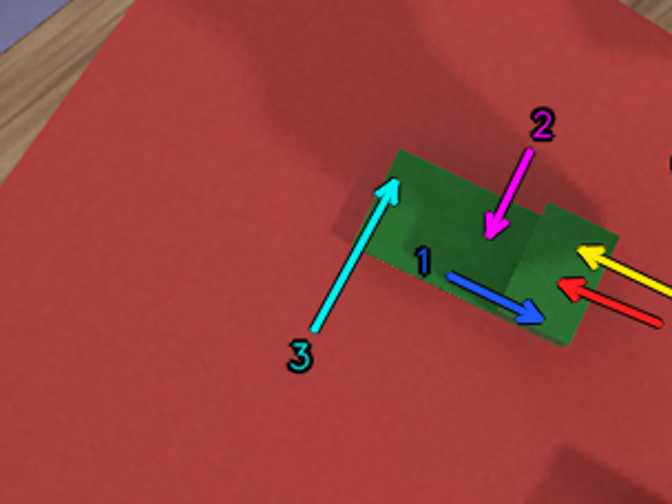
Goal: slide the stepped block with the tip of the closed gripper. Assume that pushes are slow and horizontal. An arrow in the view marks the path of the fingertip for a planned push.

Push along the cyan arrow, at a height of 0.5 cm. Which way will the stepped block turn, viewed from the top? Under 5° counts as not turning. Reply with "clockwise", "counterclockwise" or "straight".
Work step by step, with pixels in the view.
The push goes from (314, 329) to (394, 182).
In the view, it goes mostly up.
The center of mass is at (519, 263).
The push's line passes left of the center of mass.
Pushing up, left of the center of mass, turns it clockwise.
Answer: clockwise
